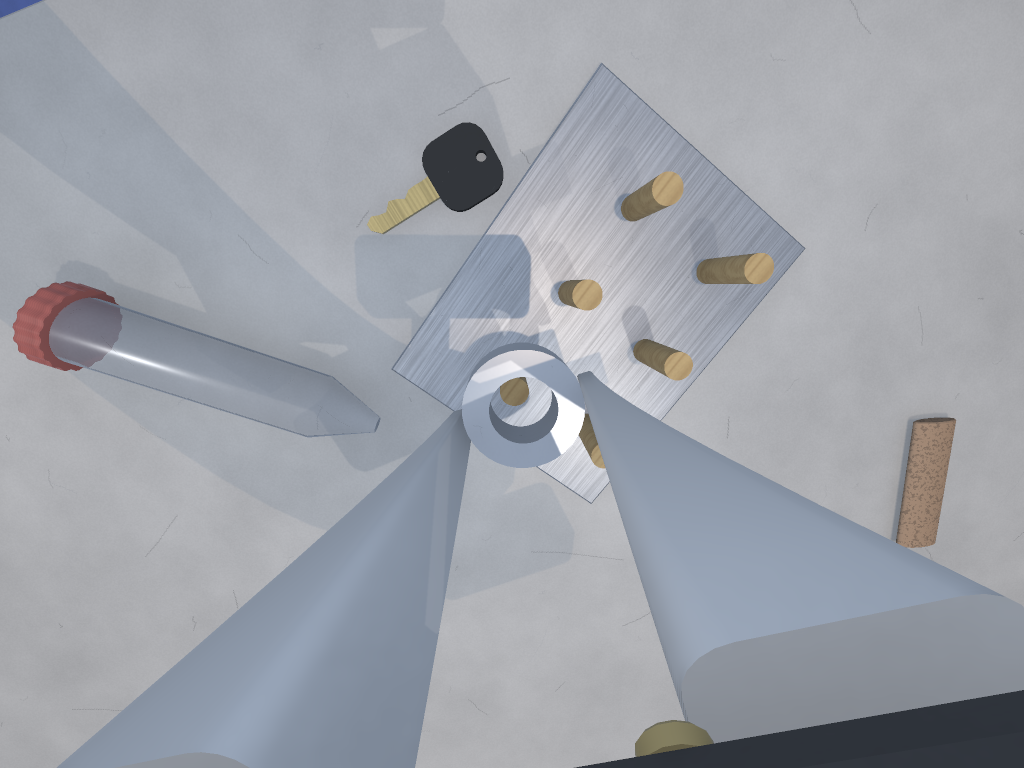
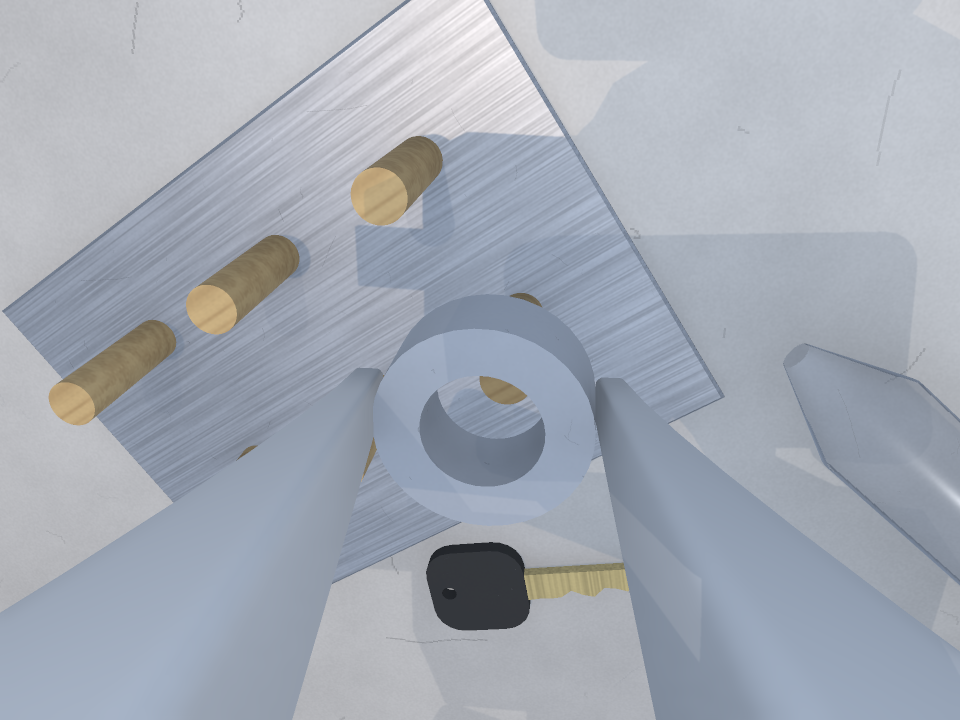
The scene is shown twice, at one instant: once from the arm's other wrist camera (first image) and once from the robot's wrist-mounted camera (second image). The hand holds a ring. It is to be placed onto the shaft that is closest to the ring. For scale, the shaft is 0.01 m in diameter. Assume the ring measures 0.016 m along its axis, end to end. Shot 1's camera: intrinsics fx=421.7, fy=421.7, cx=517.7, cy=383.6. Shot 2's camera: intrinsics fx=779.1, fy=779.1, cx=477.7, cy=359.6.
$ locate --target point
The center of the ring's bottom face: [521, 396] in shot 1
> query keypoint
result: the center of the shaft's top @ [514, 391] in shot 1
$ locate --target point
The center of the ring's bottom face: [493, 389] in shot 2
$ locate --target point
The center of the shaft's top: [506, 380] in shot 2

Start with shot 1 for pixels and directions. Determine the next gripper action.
It's lined up and straight, so guide it straight on.

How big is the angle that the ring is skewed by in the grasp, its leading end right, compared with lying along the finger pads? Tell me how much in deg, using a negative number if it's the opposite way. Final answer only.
-6
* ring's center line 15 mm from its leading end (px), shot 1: [523, 410]
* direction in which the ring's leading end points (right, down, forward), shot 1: [-0.04, -0.23, 0.97]
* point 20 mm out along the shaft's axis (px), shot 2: [493, 434]
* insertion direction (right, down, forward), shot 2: [0.13, -0.41, 0.90]
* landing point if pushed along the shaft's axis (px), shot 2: [496, 375]
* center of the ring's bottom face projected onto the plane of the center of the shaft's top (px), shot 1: [520, 392]
